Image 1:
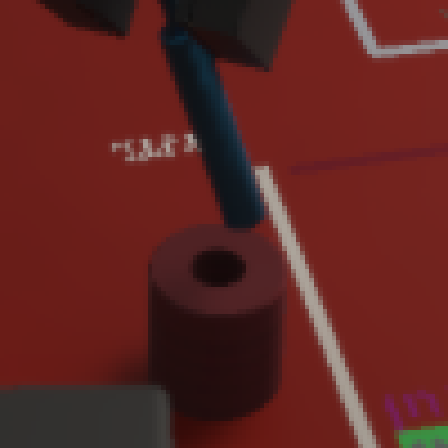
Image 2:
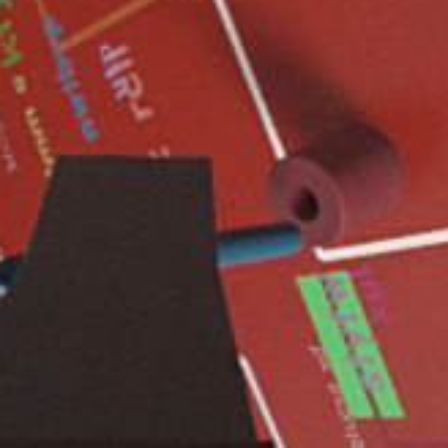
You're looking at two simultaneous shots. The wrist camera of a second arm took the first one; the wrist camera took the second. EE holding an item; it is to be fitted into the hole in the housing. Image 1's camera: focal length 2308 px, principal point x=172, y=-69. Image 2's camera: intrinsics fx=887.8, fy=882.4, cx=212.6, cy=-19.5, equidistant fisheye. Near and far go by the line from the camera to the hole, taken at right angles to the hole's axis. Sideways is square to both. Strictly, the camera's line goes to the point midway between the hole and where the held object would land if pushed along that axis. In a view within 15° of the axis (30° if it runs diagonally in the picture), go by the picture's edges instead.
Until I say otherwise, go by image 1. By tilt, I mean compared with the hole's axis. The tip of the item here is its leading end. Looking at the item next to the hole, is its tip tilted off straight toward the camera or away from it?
Its tip is tilted off toward the camera.

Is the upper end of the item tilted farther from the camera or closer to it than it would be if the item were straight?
farther

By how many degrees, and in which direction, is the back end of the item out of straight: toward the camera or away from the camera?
6°, away from the camera

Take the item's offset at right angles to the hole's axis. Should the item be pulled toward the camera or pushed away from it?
pulled

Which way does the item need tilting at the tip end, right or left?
Left

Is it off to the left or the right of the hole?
right

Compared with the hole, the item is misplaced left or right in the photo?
Right
